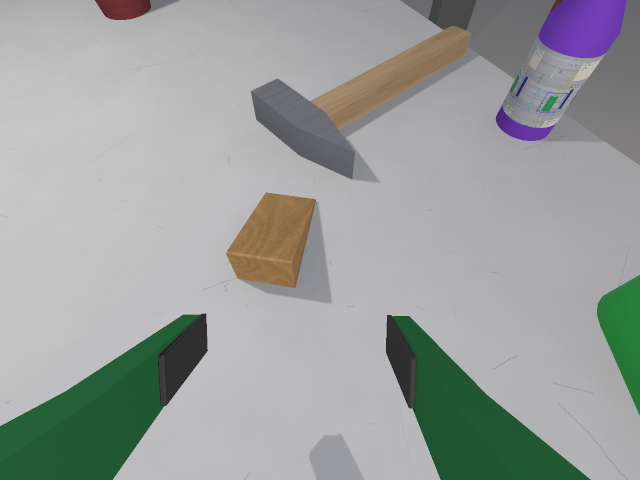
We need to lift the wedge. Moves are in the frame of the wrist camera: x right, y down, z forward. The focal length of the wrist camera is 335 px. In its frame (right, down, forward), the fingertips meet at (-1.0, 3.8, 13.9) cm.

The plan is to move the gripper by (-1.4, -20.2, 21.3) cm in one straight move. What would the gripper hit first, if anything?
The hammer

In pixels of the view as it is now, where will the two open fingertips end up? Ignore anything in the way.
(262, 84) and (332, 84)
